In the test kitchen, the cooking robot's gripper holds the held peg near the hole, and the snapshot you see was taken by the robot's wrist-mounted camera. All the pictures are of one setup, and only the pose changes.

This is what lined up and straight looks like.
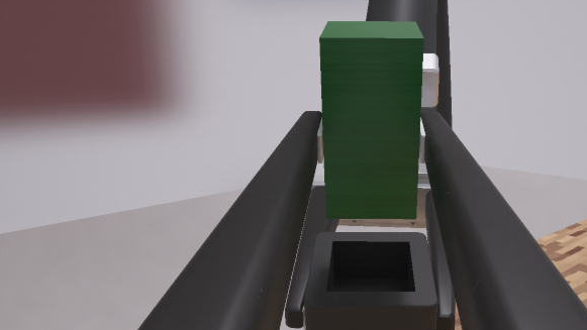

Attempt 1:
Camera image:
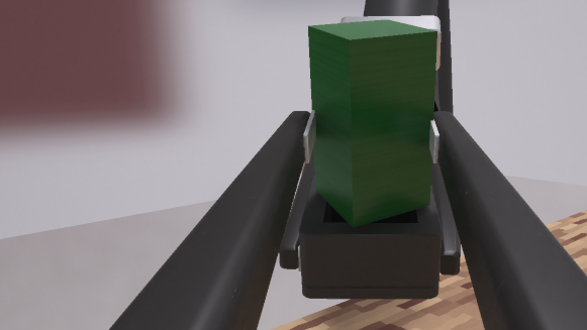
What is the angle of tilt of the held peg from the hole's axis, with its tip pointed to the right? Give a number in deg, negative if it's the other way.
0
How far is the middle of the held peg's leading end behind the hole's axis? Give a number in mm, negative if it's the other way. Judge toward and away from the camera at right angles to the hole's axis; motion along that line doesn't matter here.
0.3
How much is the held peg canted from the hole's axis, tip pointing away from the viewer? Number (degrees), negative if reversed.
0
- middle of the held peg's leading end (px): (371, 197)
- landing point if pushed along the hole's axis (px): (371, 199)

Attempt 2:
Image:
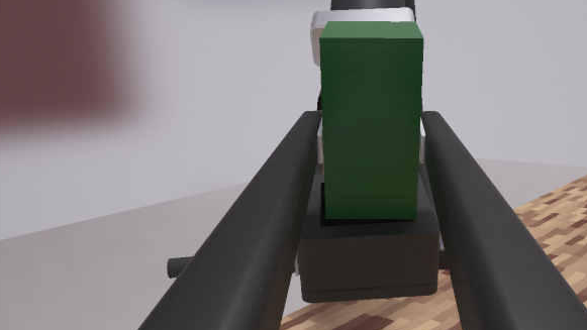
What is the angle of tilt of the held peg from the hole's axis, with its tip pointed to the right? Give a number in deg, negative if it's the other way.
-1
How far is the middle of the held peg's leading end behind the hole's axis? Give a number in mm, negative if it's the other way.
1.2
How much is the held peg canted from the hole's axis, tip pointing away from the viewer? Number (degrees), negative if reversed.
0
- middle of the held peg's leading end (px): (371, 197)
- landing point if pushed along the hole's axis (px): (371, 198)

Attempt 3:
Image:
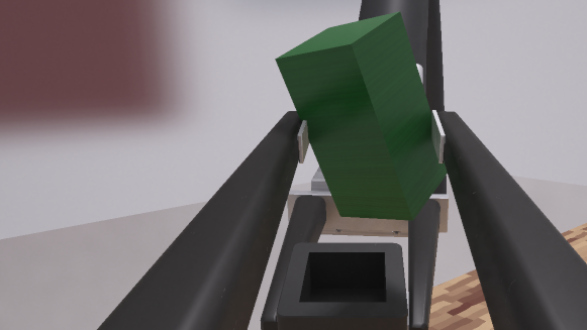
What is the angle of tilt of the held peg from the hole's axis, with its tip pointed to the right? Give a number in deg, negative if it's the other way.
19
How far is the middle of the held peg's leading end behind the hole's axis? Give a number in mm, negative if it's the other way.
-1.1
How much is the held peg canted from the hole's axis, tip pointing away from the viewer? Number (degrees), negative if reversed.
1
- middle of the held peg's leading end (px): (395, 193)
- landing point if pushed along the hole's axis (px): (393, 277)

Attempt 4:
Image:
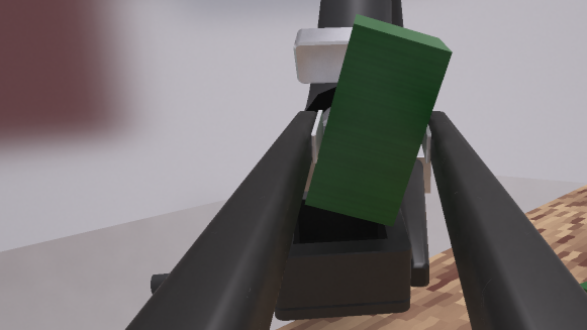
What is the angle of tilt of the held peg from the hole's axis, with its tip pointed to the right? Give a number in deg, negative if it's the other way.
-17
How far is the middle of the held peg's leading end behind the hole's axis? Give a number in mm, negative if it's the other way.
0.3
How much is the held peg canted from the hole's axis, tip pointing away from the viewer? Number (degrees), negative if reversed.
-1
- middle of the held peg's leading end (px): (350, 195)
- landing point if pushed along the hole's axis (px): (351, 216)
